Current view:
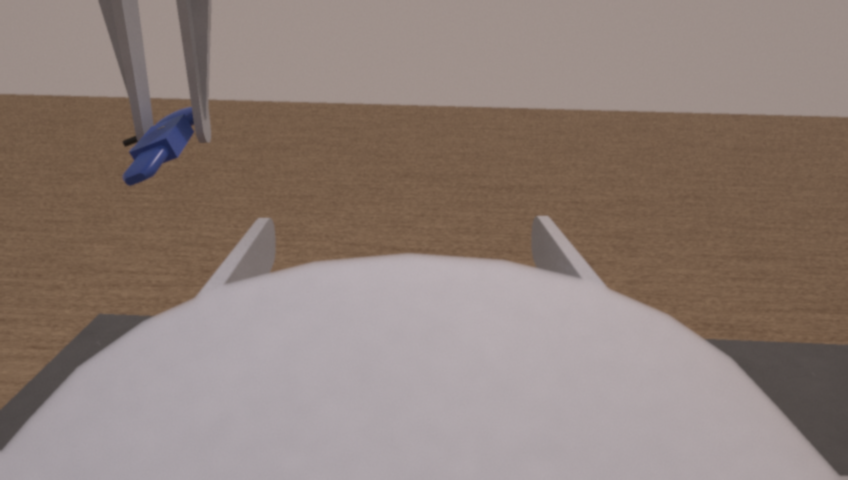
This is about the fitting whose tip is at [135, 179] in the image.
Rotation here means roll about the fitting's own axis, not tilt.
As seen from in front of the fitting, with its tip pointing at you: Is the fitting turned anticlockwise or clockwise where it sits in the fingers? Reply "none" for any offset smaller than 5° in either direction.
Anticlockwise

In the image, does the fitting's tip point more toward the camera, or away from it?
Toward
